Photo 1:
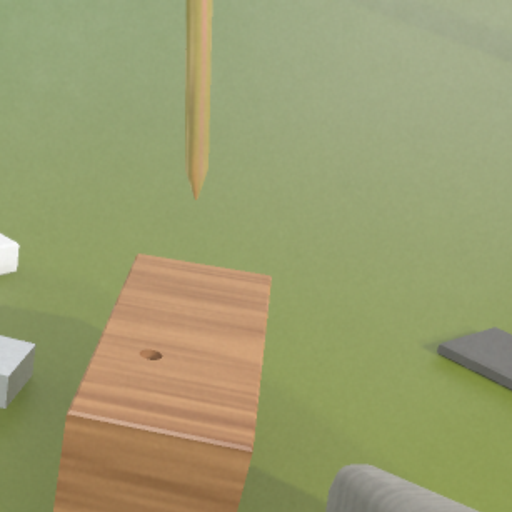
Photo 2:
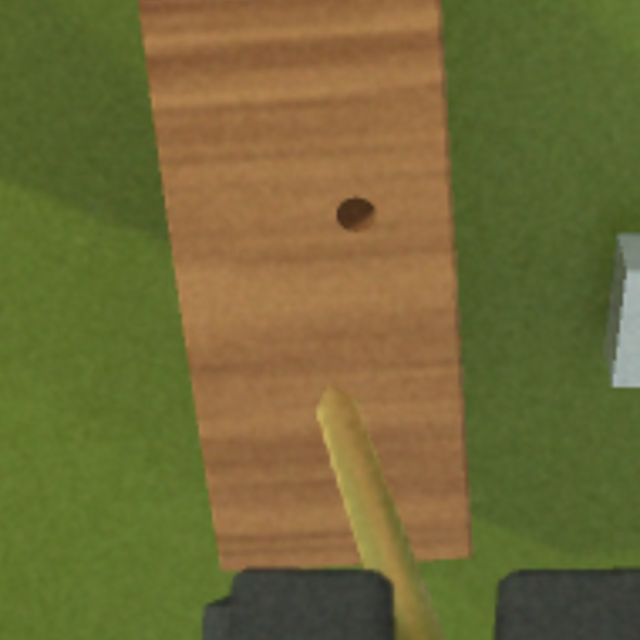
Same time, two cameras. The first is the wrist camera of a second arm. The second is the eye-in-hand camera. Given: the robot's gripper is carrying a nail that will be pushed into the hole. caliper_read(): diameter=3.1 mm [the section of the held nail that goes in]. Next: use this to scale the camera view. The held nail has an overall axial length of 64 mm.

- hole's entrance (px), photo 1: (150, 354)
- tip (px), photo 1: (196, 198)
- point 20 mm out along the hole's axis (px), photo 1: (174, 227)
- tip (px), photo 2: (330, 388)
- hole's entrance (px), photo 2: (356, 214)
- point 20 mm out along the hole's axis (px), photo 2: (358, 348)
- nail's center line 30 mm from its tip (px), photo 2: (391, 566)
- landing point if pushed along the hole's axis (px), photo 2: (331, 221)
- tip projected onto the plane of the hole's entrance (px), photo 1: (165, 355)
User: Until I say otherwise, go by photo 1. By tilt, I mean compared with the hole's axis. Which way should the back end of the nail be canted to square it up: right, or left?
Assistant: It should be canted right.
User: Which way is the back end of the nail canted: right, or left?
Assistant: It's canted left.
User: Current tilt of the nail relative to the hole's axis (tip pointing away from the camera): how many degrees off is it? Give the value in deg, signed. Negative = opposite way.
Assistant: 14.3
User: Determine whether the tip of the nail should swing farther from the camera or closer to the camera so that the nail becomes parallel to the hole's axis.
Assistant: closer
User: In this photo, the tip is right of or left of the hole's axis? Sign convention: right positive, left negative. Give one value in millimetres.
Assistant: 2
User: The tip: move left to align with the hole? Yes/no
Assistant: yes
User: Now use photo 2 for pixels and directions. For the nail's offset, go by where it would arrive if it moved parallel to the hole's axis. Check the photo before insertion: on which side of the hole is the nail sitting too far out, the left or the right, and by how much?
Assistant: The left, 2 mm
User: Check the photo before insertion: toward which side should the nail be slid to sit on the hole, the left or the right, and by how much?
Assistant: The right, 2 mm
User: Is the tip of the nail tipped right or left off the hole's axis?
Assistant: left
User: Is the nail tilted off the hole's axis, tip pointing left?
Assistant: yes
